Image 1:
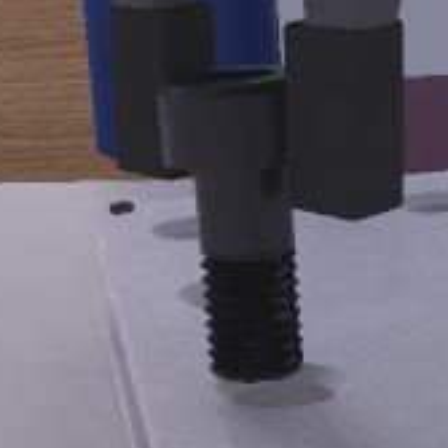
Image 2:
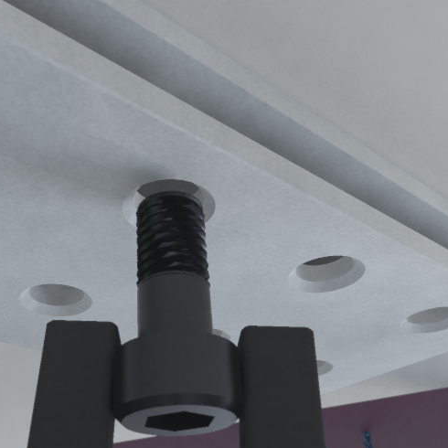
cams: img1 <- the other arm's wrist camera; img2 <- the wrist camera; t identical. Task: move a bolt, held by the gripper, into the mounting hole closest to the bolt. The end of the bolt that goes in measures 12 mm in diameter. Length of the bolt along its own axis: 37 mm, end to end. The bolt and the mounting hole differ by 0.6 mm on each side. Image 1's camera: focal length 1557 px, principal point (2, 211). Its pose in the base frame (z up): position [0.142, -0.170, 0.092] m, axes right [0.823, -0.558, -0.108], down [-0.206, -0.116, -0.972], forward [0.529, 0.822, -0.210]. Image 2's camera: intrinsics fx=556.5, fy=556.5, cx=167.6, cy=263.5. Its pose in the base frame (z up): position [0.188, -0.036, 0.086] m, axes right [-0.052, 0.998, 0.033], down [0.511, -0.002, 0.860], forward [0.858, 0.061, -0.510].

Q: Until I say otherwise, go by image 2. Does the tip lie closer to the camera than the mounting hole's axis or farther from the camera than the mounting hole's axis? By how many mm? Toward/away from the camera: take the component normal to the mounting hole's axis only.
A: closer, 4.2 mm

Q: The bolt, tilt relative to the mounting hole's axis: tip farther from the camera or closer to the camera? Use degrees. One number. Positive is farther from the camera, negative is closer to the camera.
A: 0

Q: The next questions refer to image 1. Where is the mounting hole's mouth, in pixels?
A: (282, 384)

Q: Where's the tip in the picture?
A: (256, 368)

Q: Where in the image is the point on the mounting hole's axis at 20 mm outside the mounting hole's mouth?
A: (270, 231)

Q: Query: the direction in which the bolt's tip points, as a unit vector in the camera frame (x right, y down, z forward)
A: [0.11, 0.97, 0.21]

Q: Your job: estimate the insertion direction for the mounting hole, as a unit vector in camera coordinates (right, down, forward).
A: [0.11, 0.97, 0.21]

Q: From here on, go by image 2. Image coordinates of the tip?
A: (170, 209)

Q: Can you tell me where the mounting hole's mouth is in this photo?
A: (168, 209)

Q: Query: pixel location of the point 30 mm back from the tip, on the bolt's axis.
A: (177, 374)

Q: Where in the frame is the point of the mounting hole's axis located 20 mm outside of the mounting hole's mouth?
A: (173, 306)

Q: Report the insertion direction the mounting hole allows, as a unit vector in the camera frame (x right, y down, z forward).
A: [-0.03, -0.86, 0.51]

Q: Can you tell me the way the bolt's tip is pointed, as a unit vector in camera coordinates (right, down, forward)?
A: [-0.03, -0.86, 0.51]

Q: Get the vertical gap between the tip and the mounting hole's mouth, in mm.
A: 3.2 mm

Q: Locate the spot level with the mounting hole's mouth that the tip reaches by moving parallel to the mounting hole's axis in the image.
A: (169, 195)

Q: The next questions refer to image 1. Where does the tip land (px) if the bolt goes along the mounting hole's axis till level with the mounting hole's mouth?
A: (258, 393)
